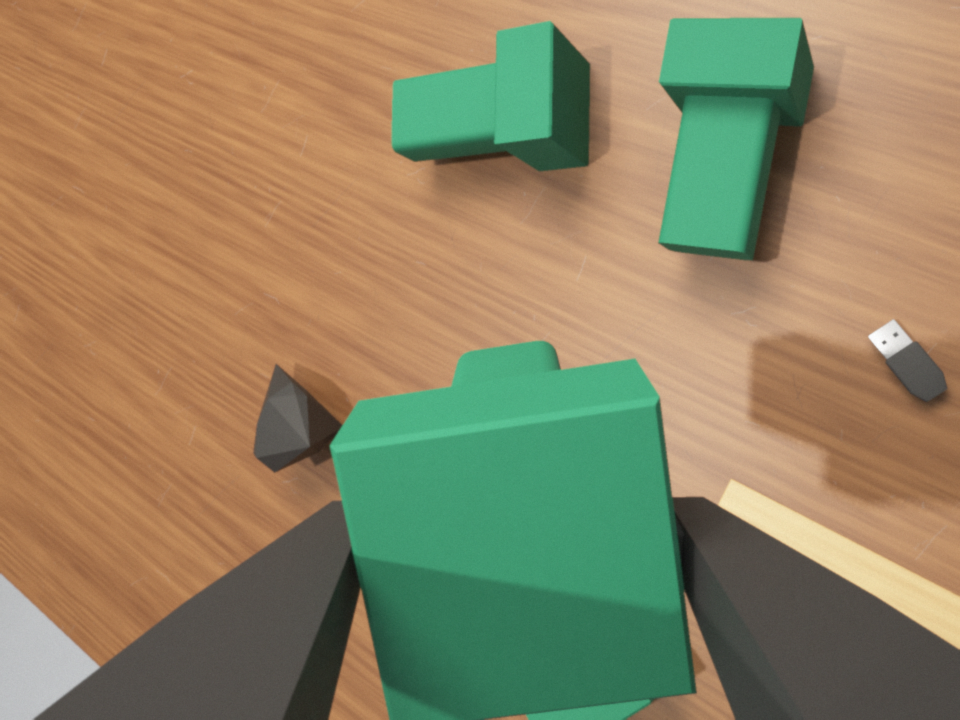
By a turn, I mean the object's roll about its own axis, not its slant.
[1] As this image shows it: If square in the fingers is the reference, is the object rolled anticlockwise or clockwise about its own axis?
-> Anticlockwise
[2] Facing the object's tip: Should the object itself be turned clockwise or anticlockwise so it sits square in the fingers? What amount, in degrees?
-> Anticlockwise, 9°
